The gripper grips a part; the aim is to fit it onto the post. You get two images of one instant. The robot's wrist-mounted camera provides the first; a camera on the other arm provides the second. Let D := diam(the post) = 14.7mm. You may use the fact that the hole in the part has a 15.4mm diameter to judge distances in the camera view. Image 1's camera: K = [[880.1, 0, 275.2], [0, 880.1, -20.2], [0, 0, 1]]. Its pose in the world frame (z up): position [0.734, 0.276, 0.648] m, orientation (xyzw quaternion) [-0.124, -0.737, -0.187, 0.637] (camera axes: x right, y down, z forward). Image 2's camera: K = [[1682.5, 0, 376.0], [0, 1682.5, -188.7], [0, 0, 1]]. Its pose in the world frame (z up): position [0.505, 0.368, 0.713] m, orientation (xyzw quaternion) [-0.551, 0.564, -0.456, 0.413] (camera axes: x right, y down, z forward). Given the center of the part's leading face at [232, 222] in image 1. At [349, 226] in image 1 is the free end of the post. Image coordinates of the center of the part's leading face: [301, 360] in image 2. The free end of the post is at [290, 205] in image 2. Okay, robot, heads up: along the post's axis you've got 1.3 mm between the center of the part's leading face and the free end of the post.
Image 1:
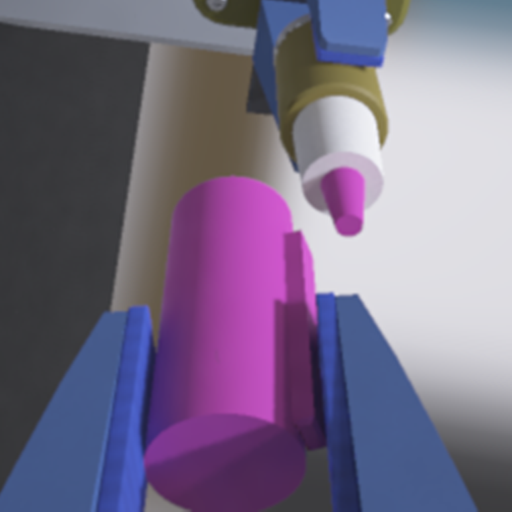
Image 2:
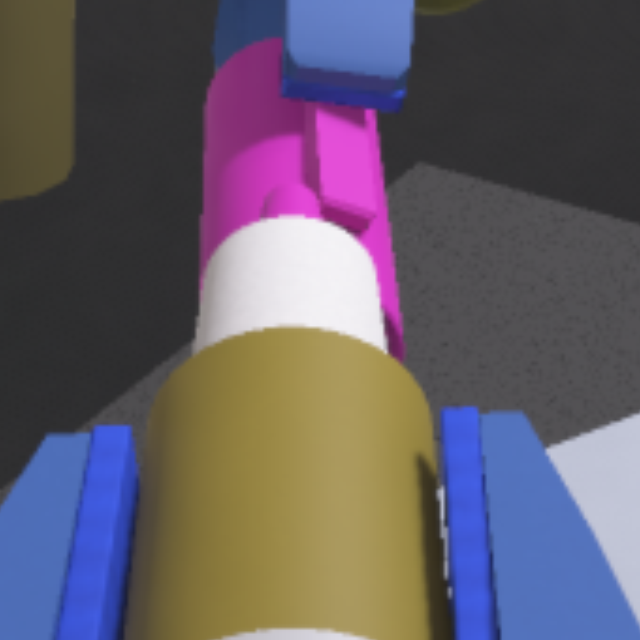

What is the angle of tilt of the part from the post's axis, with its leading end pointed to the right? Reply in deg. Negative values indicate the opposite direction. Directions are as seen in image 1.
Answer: 1

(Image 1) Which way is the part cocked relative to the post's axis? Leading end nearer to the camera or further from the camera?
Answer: nearer

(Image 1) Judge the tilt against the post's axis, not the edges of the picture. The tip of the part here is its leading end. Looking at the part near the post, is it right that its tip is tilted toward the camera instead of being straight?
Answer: Yes

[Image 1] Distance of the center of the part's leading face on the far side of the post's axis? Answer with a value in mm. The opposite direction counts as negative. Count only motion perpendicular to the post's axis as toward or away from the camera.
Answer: -3.4

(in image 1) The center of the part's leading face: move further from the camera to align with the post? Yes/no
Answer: yes

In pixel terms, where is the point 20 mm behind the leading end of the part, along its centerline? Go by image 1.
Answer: [229, 333]

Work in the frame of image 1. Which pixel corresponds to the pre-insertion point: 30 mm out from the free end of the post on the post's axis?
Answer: [375, 397]

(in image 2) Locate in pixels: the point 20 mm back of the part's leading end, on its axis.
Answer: [294, 213]

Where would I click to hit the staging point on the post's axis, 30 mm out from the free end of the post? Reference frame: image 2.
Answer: [291, 9]

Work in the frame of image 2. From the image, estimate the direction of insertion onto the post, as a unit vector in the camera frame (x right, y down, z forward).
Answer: [0.04, 0.42, -0.90]

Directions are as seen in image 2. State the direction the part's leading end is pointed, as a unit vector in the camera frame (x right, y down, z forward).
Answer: [0.07, 0.42, -0.91]

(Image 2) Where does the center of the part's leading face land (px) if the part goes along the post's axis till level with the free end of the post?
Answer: [301, 371]

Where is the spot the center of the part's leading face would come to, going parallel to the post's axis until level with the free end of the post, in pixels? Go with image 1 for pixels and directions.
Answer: [232, 216]
